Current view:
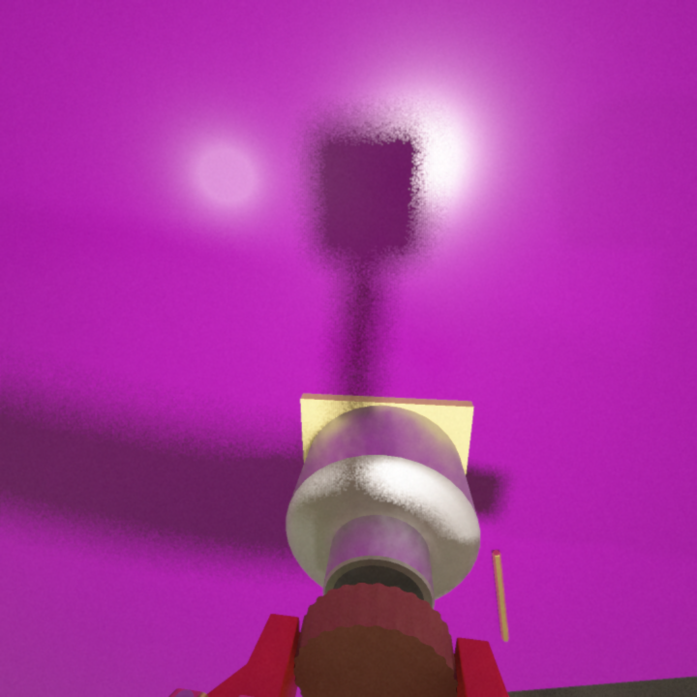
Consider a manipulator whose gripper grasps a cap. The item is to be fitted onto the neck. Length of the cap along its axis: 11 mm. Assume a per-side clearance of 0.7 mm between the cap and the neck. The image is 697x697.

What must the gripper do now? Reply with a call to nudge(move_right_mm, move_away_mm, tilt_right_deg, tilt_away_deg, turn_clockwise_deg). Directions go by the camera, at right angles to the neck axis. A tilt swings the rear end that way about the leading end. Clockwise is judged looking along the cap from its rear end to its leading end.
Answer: nudge(0.2, -0.3, 0, 0, 0)

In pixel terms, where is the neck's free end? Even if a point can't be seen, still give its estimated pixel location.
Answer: (377, 600)

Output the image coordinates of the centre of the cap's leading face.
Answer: (375, 638)

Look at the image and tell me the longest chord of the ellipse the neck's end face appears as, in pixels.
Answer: 109

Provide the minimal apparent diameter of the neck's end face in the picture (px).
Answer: 77

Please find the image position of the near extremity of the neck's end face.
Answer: (379, 559)

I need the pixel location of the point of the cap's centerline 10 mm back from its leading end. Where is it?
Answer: (373, 678)

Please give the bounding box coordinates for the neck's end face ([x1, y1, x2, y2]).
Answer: [324, 559, 432, 638]

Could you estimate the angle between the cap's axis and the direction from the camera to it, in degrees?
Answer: 57

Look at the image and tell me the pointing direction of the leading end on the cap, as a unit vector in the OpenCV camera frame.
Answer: [0.12, -0.33, 0.94]

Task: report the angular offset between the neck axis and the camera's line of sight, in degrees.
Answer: 53

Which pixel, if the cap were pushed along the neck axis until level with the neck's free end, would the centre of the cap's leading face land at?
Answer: (376, 601)

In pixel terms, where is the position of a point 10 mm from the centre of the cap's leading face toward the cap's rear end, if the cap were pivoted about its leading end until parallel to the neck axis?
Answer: (373, 678)
